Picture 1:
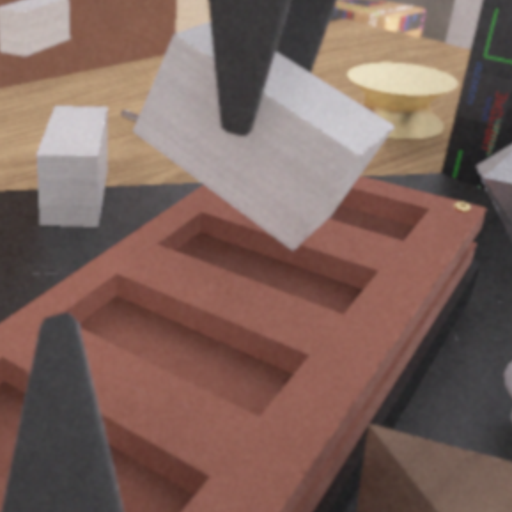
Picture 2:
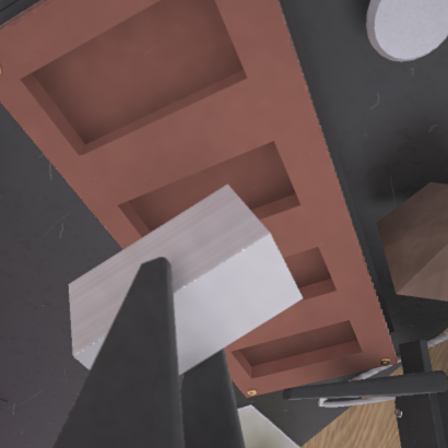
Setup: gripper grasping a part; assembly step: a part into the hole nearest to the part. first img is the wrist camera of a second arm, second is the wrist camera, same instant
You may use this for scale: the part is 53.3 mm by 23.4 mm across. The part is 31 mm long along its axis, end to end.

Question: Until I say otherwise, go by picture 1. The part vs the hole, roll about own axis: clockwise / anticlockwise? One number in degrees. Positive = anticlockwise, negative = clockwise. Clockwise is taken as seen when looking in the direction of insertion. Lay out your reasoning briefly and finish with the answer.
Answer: Across its leading end, its midline runs from [156, 120] to [312, 233]
Matched to the hole, that would run from [156, 120] to [312, 233]
So it's rolled about 0°
Final answer: 0
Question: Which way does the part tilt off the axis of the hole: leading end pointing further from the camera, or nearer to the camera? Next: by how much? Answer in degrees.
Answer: 8 degrees further
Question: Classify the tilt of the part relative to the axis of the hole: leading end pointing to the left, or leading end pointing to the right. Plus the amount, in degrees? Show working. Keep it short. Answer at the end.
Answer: Leading end at [230, 173]
30 mm back along its center line: [281, 82]
If it were straight, that would be at [239, 67]
The difference has a component of 43.4 px to the right
At about 4.13 px/mm, that's 43.4 / 4.13 = 10.5 mm
Its back end leans asin(10.5 / 30) = 20° that way, so its leading end points to the left
Final answer: 20 degrees left
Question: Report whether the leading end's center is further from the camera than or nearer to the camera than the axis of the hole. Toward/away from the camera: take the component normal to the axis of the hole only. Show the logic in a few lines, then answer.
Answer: Picture 1: leading end at [230, 173], hole at [263, 256]
Picture 2: leading end at [168, 262], hole at [208, 205]
Let g be the gap along the axis, d the offset away from picture 1's camera, and s the offset to the right in picture 1
s ≈ -11.2 mm
In picture 1 it looks 21.4 mm out along the axis: 0.85 g + 0.52 d + 0.02 s = 21.4
In picture 2 it looks -10.6 mm across the axis (right is positive): -0.82 d + 0.57 s = -10.6
Solving: g = 22.3 mm, d = 5.1 mm
Final answer: Further
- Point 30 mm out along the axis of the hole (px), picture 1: [275, 158]
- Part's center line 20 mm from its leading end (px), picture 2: [184, 300]
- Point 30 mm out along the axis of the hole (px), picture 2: [204, 268]
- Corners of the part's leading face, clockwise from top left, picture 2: [68, 284], [227, 184], [259, 243], [116, 332]
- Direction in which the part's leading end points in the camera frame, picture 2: [-0.32, -0.54, 0.78]
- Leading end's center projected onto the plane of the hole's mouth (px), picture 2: [175, 217]
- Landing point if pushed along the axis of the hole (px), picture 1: [224, 242]
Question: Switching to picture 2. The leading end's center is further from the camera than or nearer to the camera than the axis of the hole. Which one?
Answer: Further
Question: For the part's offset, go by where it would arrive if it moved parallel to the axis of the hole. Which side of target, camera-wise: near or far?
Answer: Far.
